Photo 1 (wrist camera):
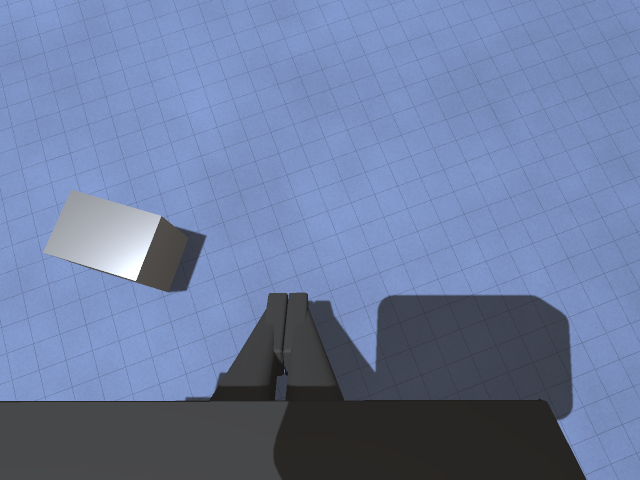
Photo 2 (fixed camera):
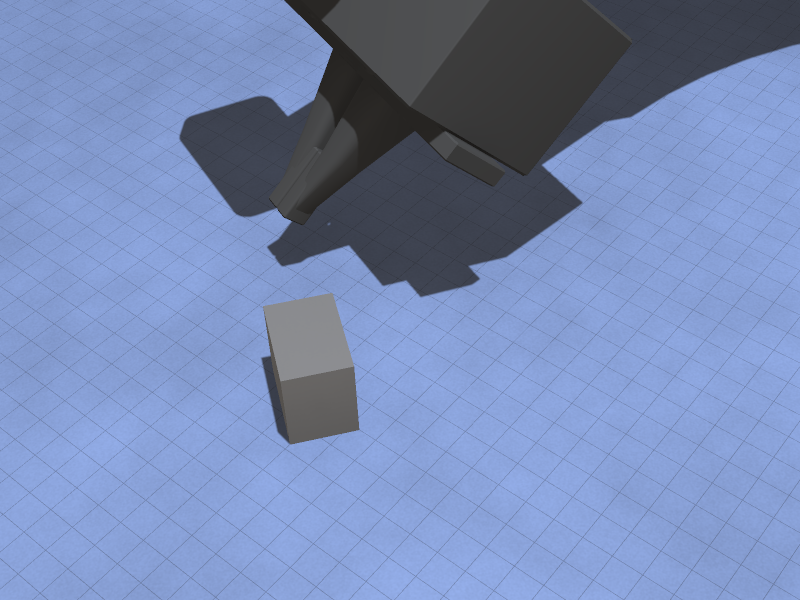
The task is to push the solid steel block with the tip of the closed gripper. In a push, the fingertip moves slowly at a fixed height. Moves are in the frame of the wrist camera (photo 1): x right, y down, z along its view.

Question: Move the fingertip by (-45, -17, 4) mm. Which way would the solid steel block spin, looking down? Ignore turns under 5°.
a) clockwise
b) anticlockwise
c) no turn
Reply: c

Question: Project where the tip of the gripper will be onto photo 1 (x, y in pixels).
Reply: (143, 246)

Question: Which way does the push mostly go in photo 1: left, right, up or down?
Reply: left

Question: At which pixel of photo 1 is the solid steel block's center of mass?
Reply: (123, 244)

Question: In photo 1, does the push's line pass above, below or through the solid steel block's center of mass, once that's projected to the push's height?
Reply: Through it

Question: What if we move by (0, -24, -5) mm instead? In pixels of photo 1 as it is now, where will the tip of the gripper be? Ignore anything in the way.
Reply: (287, 222)
